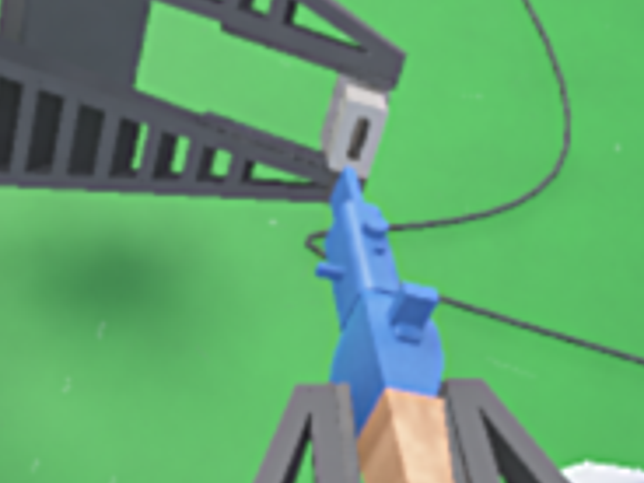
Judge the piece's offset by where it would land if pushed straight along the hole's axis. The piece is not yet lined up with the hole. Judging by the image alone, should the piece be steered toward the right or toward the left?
Toward the right

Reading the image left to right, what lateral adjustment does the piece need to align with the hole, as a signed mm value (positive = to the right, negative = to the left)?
+4 mm

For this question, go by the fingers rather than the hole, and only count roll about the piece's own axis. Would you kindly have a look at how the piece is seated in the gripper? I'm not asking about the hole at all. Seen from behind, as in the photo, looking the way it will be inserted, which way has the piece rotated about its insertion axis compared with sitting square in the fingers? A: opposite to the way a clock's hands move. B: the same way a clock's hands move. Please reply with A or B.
B

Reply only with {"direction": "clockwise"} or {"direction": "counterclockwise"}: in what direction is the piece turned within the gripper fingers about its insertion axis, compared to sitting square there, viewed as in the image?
{"direction": "clockwise"}

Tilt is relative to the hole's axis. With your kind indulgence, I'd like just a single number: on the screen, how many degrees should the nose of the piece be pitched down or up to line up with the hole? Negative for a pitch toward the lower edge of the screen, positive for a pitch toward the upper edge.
-17.0°

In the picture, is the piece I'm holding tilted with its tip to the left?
Yes

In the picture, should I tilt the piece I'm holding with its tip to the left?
No

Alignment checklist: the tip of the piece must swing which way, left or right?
right
